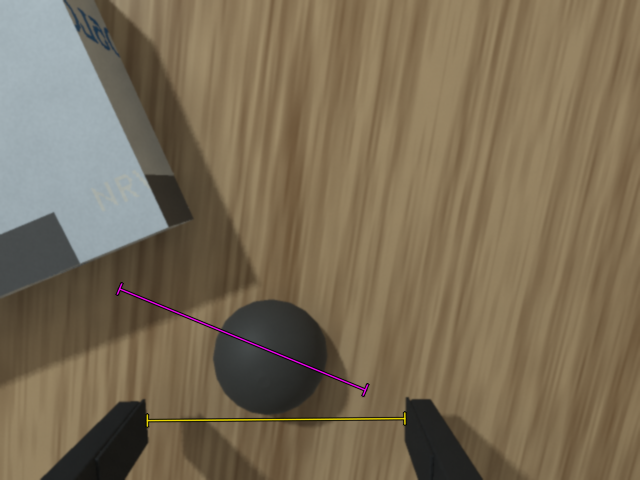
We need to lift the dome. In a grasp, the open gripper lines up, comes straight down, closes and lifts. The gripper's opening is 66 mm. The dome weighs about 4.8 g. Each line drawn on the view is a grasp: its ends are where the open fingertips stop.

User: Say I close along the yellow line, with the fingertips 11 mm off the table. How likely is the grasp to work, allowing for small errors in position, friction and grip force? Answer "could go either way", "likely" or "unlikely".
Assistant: unlikely
